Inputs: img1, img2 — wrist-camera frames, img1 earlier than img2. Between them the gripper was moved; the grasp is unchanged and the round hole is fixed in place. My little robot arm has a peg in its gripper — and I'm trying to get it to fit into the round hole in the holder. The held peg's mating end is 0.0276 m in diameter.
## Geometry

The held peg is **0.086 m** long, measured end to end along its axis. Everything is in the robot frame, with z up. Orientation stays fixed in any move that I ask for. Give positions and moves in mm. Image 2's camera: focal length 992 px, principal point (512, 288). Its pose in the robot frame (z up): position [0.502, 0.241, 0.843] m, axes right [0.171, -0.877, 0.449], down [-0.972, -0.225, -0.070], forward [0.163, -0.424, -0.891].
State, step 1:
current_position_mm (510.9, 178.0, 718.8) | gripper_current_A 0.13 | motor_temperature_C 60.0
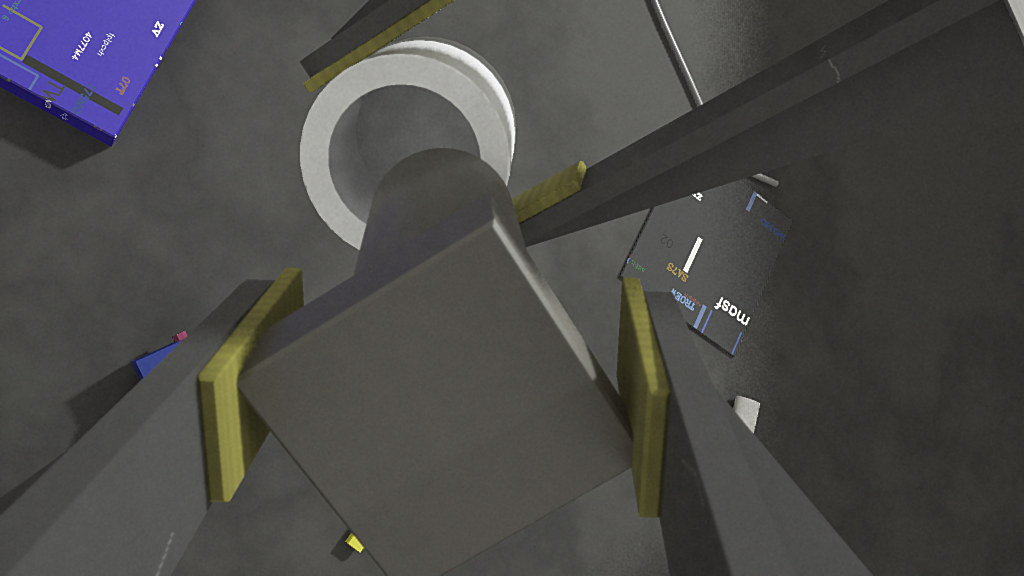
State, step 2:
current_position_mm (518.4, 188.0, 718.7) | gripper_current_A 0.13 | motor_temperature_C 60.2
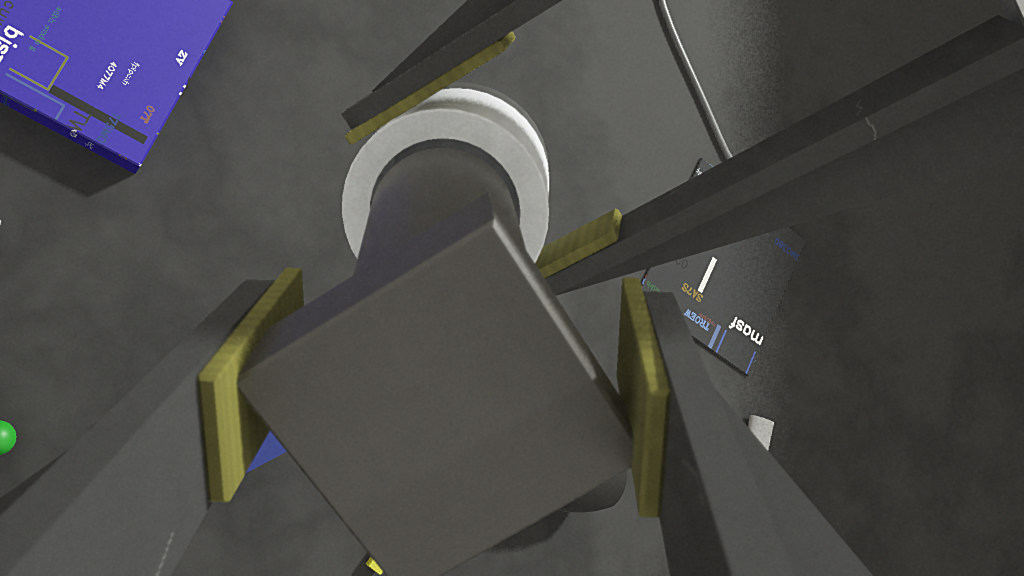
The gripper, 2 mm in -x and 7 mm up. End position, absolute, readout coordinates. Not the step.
(516.4, 188.0, 725.7)
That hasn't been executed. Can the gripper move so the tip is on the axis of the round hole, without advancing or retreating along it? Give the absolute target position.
(519.0, 188.0, 719.1)
